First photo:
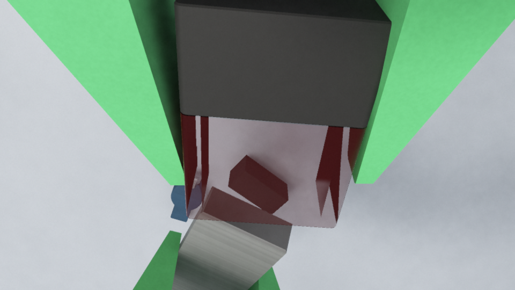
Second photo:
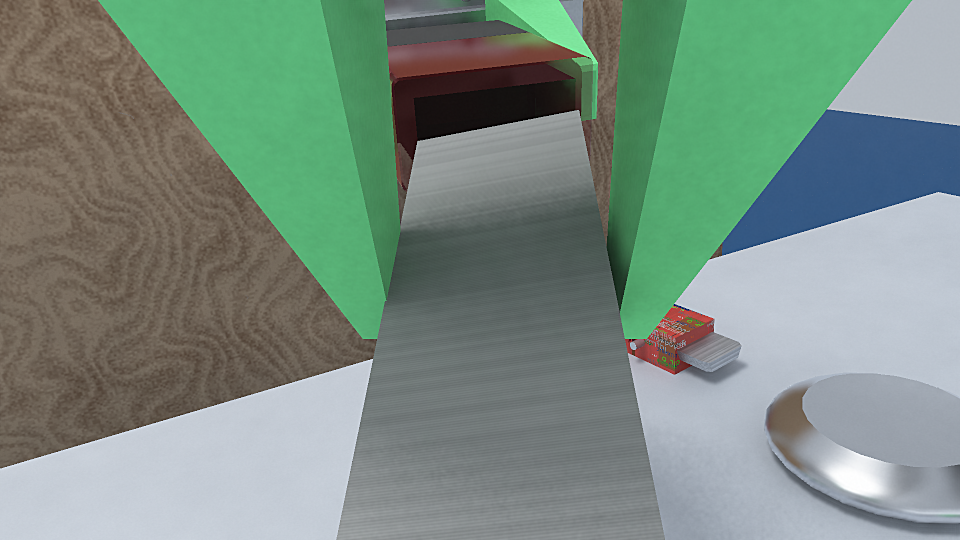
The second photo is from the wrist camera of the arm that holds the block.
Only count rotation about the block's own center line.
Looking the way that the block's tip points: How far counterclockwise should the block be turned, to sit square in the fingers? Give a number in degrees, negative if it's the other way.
-11

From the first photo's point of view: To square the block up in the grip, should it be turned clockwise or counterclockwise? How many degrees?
11° counterclockwise

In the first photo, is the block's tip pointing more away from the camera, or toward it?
Toward
